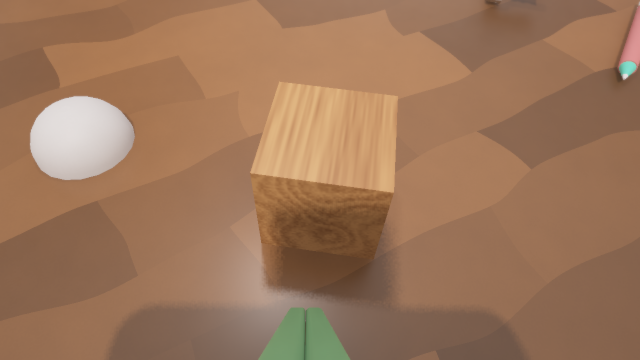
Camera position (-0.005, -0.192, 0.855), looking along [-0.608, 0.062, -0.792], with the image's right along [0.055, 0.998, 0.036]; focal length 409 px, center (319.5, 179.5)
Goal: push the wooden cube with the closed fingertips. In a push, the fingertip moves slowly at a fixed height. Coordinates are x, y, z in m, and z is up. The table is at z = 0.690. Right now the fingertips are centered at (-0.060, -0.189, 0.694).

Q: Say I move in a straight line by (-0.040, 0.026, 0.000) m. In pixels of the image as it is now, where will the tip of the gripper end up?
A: (359, 227)

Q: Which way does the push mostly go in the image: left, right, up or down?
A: up

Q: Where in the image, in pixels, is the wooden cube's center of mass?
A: (327, 172)

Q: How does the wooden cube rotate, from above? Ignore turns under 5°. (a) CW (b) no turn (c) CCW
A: c
